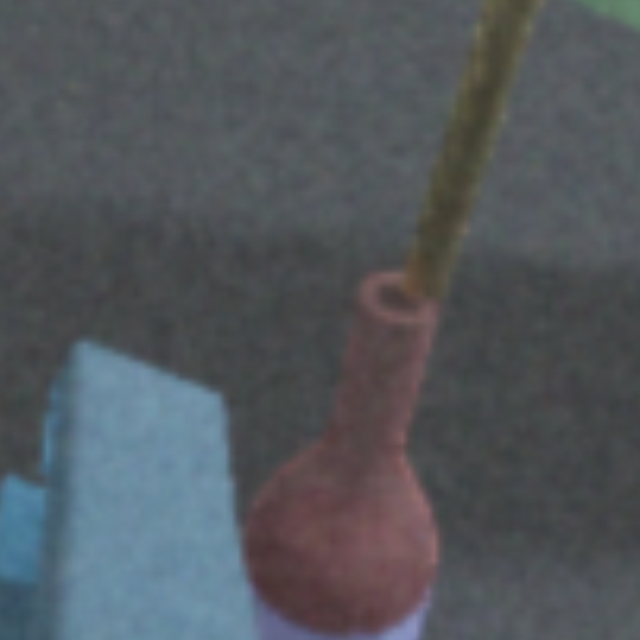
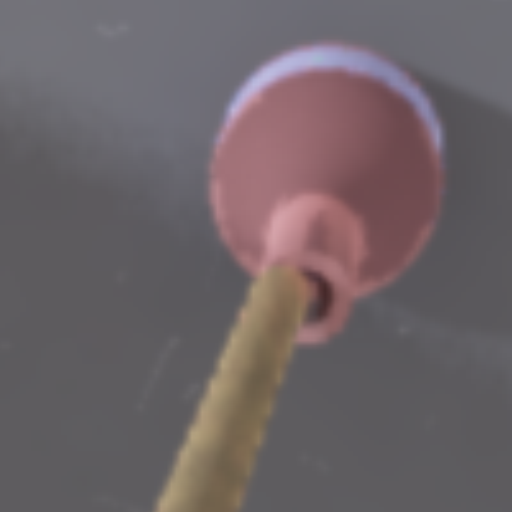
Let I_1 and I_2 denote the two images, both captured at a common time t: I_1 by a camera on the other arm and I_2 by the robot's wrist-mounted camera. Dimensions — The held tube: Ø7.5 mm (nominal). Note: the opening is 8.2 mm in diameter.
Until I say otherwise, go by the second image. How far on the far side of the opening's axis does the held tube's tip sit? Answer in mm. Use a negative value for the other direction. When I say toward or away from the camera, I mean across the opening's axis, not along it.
-0.7
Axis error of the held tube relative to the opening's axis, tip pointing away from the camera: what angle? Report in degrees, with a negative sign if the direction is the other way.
1
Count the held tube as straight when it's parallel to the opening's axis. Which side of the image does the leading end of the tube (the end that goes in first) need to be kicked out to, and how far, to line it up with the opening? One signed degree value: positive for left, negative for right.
2°
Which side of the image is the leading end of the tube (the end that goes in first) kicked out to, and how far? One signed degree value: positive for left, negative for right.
-2°
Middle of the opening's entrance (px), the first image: (400, 297)
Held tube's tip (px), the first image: (422, 286)
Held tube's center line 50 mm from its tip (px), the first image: (504, 26)
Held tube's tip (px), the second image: (281, 292)
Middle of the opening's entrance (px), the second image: (304, 297)
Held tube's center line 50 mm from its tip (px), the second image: (239, 402)
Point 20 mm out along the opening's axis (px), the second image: (295, 341)
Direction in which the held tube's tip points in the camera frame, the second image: [0.12, -0.34, 0.93]
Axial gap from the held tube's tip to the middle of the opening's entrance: 2.6 mm
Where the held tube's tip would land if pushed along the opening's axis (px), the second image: (282, 287)
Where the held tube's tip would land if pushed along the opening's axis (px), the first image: (419, 298)
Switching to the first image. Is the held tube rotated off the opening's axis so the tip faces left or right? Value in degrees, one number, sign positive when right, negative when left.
-2
